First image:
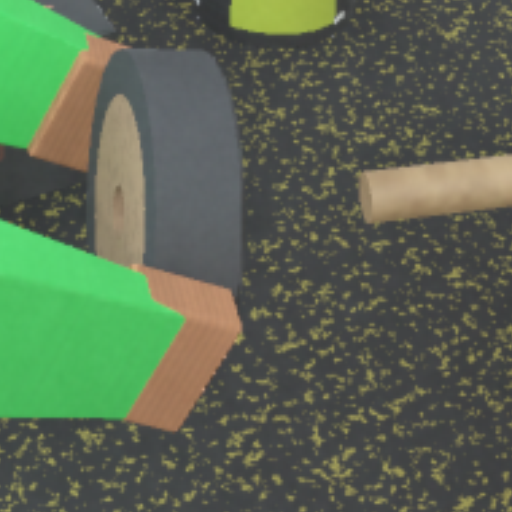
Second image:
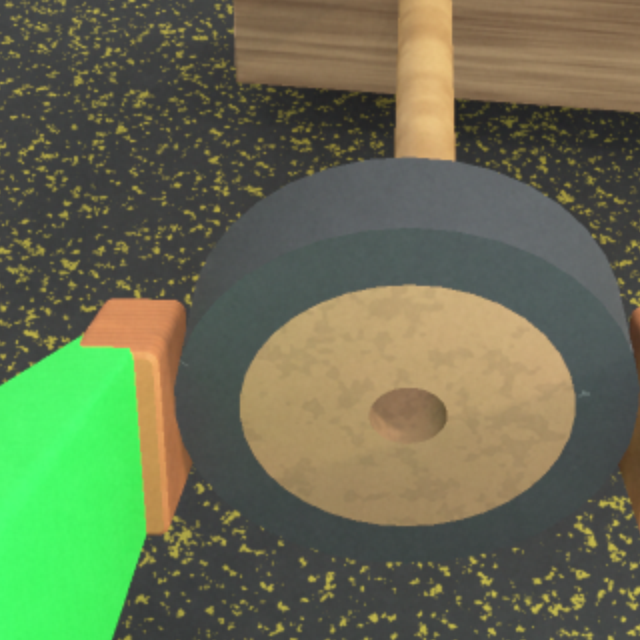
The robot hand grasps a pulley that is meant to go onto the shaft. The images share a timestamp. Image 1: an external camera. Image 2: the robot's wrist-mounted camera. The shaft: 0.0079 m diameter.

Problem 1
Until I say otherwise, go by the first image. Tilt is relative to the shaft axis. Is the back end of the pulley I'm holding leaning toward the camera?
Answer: Yes.
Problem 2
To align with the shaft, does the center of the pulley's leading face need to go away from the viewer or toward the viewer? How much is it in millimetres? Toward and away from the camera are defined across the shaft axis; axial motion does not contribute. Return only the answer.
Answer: toward, 1.9 mm
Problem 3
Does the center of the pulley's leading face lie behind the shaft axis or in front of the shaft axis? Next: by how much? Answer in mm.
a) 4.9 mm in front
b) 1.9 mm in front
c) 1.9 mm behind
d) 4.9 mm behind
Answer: c
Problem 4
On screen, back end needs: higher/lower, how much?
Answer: Lower, 6°
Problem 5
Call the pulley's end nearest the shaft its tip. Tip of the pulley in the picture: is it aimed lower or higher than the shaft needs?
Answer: lower
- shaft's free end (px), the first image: (365, 197)
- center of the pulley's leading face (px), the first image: (203, 212)
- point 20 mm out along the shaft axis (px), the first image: (236, 213)
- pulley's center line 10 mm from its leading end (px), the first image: (138, 212)
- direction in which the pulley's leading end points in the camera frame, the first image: [0.96, 0.02, 0.27]
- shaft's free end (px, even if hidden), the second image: (424, 185)
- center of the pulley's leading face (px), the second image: (407, 336)
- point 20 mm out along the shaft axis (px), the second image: (424, 301)
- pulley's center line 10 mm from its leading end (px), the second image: (408, 396)
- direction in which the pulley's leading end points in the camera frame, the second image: [-0.03, -0.64, 0.77]
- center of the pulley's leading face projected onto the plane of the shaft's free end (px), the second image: (409, 189)
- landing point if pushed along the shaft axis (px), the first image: (362, 193)
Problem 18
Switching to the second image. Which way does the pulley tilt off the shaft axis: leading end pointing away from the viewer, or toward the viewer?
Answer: away
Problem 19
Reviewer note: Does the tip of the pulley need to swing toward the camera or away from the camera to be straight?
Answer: The tip needs to swing 9° toward the camera.
